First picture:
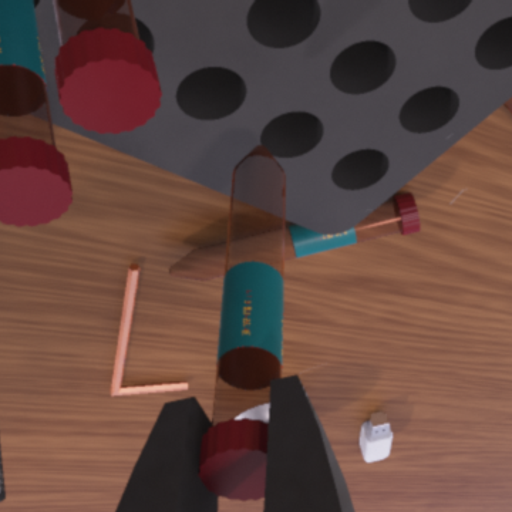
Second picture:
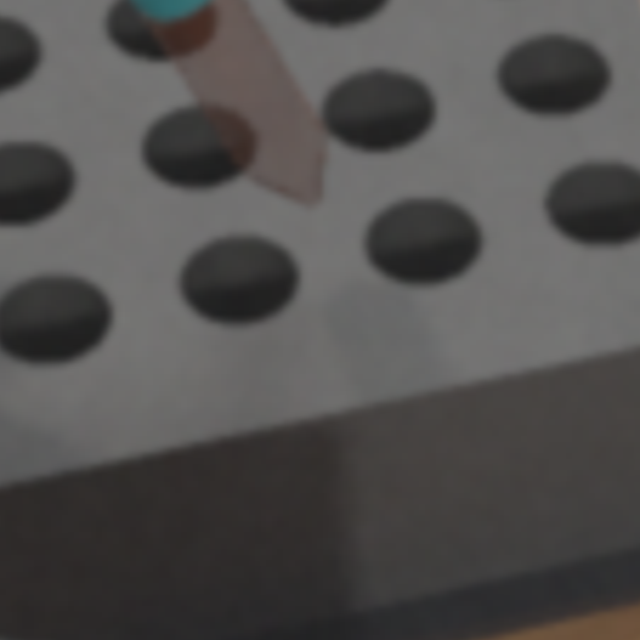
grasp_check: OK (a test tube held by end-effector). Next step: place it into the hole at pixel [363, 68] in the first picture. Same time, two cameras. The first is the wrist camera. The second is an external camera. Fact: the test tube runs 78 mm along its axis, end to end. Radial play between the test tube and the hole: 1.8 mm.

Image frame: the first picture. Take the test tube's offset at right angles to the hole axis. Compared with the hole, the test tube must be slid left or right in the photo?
Right

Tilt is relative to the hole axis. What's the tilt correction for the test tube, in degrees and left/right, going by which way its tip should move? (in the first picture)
9° left

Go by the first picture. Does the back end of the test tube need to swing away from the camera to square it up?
Yes

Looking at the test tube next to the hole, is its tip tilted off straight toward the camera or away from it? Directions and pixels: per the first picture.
Its tip is tilted off away from the camera.

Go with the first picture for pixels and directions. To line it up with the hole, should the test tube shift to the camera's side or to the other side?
the camera's side

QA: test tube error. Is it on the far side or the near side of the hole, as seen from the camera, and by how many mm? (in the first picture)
Far side, 1.3 mm

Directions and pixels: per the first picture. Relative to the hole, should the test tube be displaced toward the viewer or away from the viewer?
Toward the viewer
